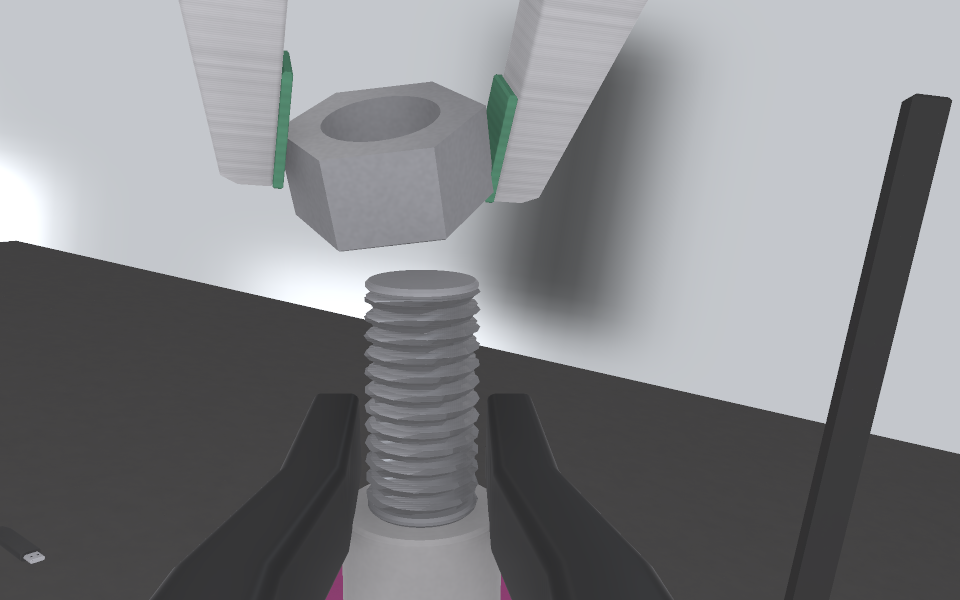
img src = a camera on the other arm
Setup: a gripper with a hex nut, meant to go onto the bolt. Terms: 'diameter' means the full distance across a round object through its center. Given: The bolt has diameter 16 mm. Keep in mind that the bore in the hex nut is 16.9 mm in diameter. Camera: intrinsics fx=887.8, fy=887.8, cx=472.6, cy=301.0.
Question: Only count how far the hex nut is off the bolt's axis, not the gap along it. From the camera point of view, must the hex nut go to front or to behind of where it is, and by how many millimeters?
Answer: To front, 14.0 mm
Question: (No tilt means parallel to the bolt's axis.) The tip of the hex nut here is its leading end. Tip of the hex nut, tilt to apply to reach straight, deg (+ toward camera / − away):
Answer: 20.3°
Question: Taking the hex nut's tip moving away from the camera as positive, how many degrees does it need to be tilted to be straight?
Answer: -20.3°
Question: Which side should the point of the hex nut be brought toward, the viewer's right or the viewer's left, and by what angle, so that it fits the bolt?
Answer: The viewer's left, 7.9°
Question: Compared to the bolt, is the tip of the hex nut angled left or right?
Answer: Right.
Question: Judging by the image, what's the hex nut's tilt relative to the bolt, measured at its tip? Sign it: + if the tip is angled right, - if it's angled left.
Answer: 7.9°
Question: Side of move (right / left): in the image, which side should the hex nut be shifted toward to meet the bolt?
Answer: Right
